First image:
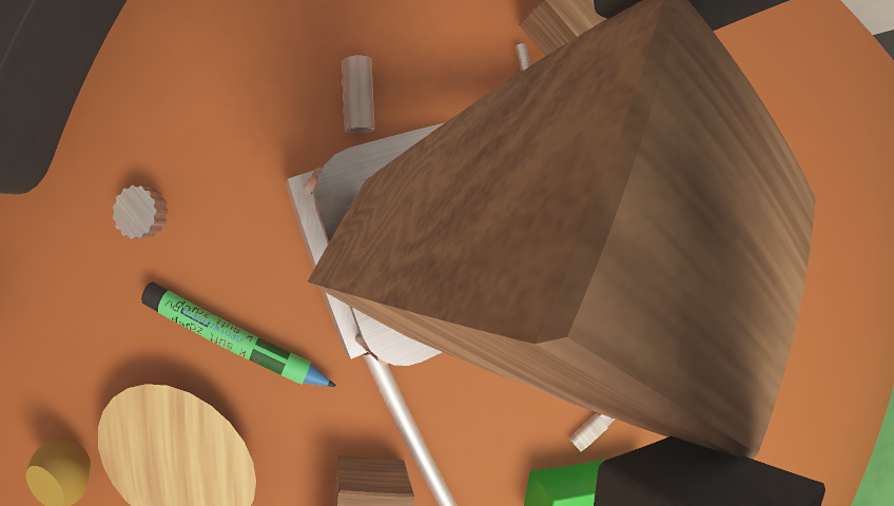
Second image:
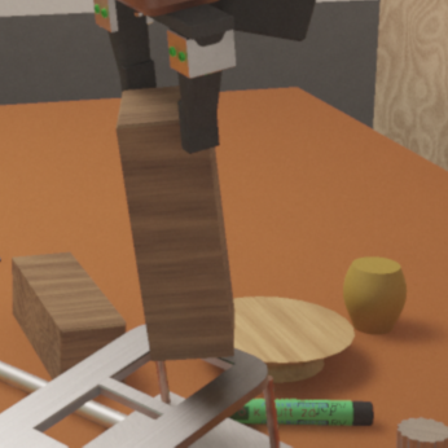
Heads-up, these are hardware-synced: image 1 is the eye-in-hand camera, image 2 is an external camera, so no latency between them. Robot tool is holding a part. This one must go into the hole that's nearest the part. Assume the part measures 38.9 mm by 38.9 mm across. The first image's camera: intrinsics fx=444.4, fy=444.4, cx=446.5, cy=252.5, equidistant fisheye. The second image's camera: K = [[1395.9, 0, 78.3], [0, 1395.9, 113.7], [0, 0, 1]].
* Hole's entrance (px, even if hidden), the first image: (419, 244)
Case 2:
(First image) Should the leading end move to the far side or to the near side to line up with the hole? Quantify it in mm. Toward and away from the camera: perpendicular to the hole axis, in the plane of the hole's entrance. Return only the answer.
16 mm to the far side
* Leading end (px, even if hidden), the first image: (384, 259)
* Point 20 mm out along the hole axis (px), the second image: (166, 334)
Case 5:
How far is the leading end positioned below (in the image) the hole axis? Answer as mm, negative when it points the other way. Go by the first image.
5
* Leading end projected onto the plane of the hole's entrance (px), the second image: (196, 354)
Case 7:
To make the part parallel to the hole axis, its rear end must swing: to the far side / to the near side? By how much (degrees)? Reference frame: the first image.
1 degree to the near side
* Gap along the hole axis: 10 mm
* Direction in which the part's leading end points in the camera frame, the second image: [0.15, 0.90, 0.41]
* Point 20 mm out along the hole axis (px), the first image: (440, 243)
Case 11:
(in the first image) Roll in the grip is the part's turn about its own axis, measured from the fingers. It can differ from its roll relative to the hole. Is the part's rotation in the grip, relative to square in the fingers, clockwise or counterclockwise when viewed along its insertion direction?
Clockwise
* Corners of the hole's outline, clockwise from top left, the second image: (110, 376), (170, 337), (233, 363), (173, 405)
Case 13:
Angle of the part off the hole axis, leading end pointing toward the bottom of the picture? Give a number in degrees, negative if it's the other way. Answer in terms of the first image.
2
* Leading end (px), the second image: (194, 336)
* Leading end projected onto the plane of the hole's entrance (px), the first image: (377, 259)
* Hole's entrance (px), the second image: (171, 370)
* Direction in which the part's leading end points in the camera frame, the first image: [-0.42, 0.03, 0.91]
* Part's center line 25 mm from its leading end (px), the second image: (188, 292)
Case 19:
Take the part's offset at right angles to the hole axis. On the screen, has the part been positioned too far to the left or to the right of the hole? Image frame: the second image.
It has been positioned too far to the right.
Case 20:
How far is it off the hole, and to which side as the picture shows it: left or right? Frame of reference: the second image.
13 mm to the right
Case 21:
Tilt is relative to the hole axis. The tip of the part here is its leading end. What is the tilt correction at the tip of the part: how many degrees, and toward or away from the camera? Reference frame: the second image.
2° toward the camera
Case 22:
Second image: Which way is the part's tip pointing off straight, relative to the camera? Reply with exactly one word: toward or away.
away
